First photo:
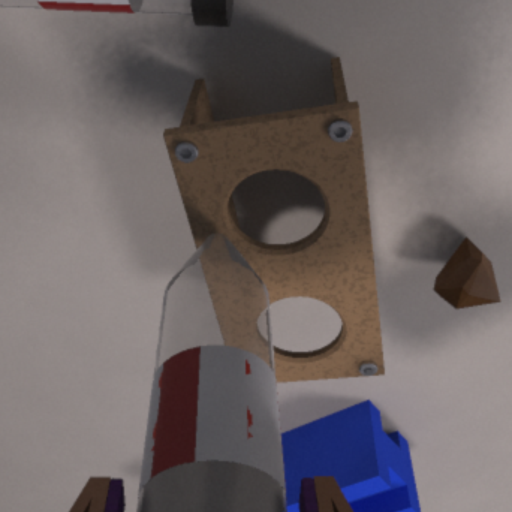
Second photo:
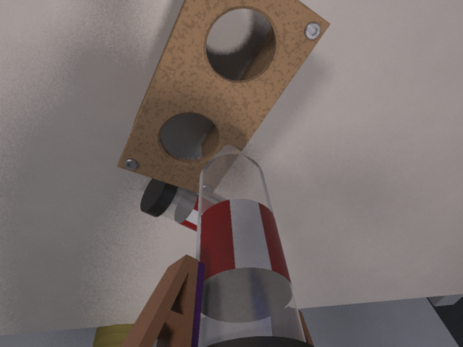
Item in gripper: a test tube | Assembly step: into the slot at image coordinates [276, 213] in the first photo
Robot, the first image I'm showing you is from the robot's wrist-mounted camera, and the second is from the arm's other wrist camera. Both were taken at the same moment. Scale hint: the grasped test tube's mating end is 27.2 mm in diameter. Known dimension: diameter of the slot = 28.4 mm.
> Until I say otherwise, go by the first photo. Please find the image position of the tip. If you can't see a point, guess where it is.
[217, 242]

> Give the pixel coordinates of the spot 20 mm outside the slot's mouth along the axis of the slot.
[274, 258]

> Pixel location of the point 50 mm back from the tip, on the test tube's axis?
[214, 383]

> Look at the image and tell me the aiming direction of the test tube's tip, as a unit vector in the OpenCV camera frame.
[-0.02, -0.54, 0.84]

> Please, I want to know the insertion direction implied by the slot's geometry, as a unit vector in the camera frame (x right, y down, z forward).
[0.07, -0.54, 0.84]

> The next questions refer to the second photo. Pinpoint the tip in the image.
[228, 150]

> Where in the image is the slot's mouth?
[190, 140]

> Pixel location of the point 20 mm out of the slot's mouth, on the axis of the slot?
[191, 166]

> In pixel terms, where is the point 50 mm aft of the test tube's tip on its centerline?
[236, 225]

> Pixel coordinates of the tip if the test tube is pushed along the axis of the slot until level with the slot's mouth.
[227, 146]

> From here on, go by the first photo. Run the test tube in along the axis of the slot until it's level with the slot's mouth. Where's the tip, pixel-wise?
[218, 234]

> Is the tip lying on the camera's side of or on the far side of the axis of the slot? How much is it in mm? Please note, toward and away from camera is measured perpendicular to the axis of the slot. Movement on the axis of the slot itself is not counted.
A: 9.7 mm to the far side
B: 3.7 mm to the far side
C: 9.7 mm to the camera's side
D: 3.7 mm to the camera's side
A

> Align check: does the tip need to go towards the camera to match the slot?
yes

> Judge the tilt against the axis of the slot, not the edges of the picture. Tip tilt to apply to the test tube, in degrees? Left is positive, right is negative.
-5°

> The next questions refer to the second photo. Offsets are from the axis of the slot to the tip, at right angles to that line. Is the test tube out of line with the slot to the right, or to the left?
right

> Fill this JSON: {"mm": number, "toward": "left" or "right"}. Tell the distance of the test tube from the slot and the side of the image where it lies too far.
{"mm": 17.9, "toward": "right"}
